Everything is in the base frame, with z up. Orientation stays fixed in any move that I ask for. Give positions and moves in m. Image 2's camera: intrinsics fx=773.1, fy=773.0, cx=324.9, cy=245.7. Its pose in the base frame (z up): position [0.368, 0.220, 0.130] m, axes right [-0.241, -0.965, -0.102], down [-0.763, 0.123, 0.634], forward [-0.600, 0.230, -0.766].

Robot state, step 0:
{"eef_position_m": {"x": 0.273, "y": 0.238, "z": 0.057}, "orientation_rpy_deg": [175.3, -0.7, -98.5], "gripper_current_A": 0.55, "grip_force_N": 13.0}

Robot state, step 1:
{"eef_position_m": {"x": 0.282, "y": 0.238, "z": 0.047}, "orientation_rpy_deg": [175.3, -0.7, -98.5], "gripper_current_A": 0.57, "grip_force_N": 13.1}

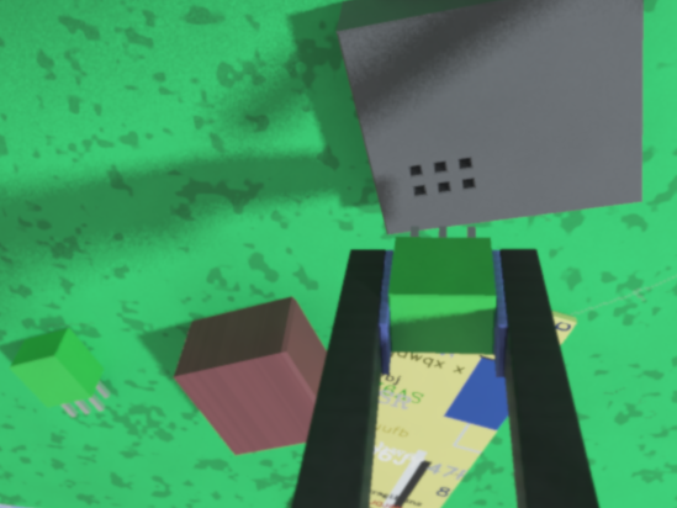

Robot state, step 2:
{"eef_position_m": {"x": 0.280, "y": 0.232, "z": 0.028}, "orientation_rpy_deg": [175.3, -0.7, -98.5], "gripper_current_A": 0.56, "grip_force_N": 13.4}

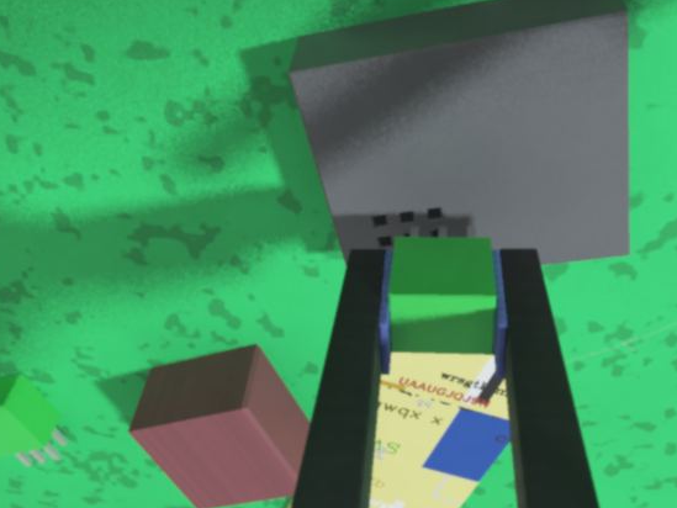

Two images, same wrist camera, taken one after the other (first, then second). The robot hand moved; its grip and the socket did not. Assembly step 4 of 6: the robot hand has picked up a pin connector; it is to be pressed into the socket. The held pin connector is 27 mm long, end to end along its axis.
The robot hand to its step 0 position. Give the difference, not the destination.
{"x": -0.007, "y": 0.006, "z": 0.029}
